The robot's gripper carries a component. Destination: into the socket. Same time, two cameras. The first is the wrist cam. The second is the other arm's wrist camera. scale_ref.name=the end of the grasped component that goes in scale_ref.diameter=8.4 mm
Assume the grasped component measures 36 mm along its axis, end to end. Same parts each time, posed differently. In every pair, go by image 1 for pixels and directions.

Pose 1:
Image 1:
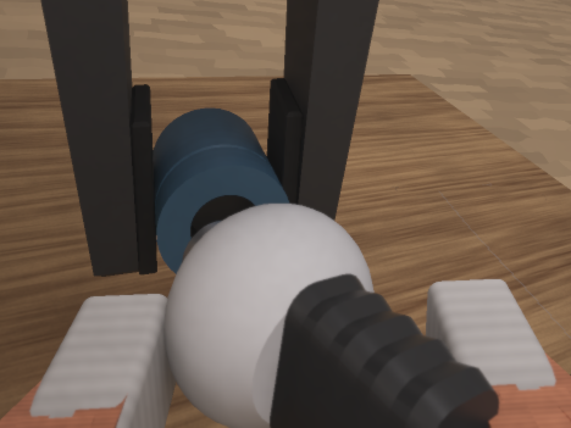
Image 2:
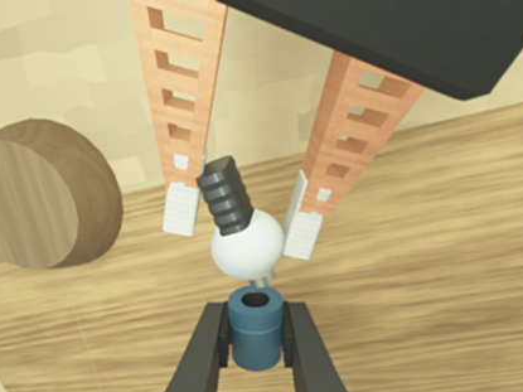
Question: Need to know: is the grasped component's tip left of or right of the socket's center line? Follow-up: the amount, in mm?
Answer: Left, 2.1 mm
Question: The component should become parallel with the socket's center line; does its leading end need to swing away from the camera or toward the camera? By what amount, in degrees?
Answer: Away, 3°
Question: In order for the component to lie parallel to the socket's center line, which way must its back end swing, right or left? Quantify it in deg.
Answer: Left, 19°
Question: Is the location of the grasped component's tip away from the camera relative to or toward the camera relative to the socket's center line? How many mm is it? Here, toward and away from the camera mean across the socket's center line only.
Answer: Toward, 2.1 mm
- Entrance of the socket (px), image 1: [226, 227]

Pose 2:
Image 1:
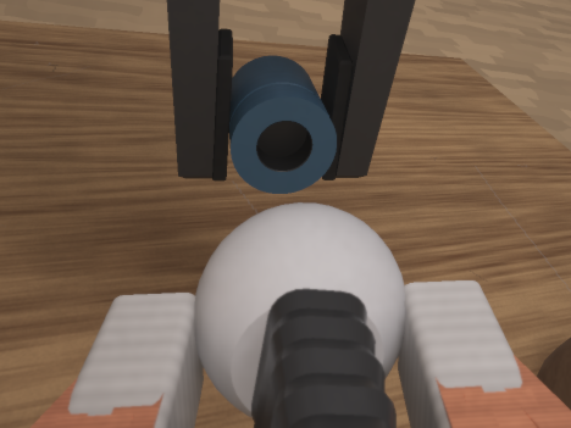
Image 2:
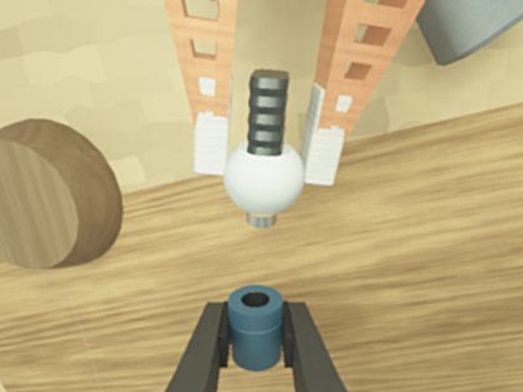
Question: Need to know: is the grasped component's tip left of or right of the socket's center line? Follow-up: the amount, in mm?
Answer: Left, 2.0 mm
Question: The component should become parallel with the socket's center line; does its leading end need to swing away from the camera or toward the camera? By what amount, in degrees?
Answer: Toward, 4°
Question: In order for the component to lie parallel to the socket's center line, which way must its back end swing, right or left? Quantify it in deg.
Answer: Right, 3°
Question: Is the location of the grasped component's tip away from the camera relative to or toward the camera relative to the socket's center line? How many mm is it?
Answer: Toward, 0.4 mm
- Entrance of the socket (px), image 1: [284, 146]

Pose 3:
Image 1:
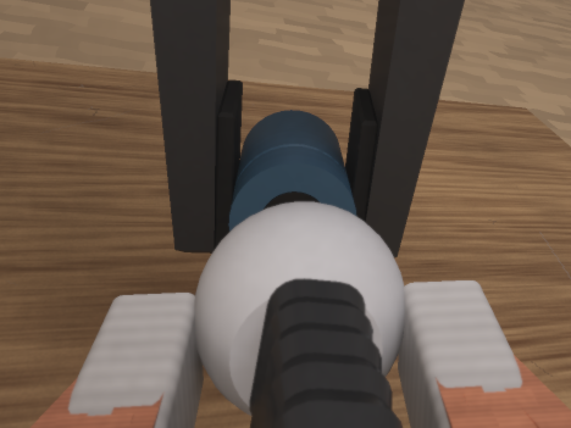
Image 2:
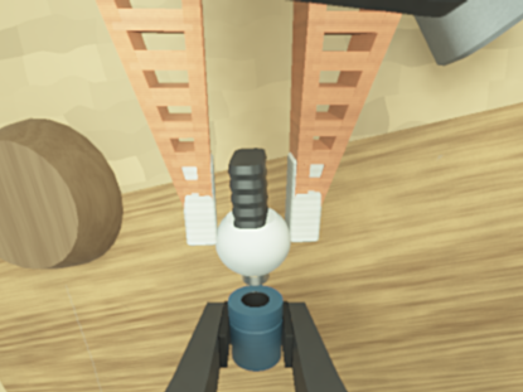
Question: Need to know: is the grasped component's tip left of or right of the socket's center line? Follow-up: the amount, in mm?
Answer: 0.0 mm
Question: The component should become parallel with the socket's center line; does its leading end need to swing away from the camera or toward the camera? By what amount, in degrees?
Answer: Toward, 3°
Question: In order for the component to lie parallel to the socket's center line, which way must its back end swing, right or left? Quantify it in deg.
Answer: Left, 2°
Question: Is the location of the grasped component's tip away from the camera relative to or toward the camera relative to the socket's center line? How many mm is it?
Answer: Toward, 1.6 mm
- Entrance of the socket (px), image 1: [293, 222]

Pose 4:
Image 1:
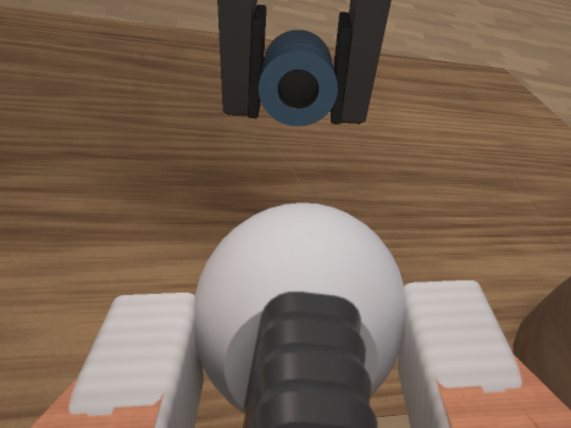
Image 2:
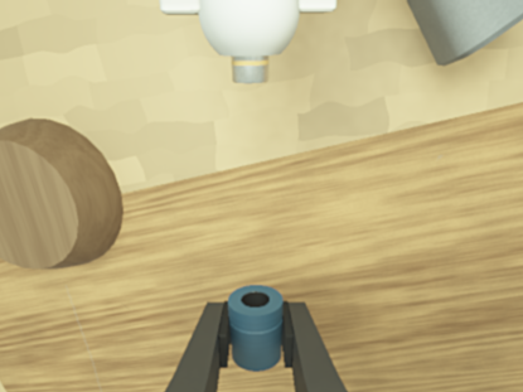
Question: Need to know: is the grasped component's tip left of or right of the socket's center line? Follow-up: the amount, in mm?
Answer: 0.0 mm
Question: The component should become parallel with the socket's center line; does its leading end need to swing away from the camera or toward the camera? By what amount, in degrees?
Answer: 0°
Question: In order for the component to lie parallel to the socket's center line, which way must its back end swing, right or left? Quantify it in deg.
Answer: 0°
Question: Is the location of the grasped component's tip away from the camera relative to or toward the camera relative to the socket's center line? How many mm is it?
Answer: 0.0 mm
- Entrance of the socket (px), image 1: [298, 89]
